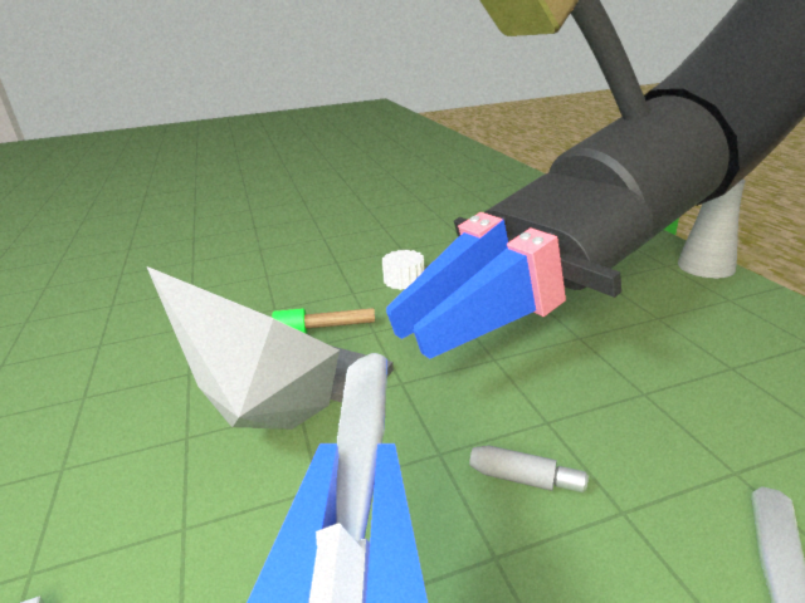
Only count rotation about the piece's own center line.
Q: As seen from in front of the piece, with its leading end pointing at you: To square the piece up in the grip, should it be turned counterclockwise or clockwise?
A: counterclockwise

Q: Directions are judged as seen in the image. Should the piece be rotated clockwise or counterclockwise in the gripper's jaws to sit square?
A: clockwise

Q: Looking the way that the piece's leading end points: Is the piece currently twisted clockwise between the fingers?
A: no

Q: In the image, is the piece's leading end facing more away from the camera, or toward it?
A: away
